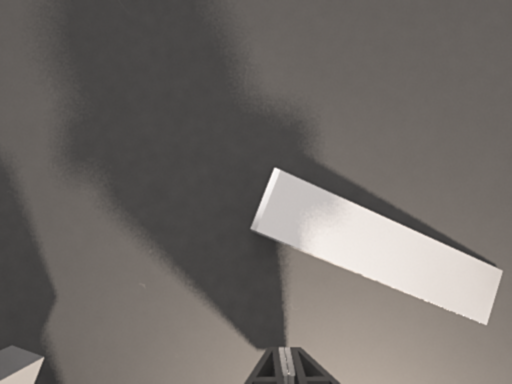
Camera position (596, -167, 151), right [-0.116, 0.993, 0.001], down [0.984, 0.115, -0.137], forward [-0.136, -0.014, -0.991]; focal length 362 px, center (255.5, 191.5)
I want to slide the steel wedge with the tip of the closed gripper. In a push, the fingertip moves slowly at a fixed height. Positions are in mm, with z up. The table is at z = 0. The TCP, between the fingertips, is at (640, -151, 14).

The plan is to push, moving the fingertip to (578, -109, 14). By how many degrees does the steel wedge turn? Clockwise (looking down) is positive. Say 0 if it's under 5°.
-42

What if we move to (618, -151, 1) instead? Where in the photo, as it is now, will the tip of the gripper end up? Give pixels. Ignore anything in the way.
(287, 301)

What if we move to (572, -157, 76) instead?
(313, 135)
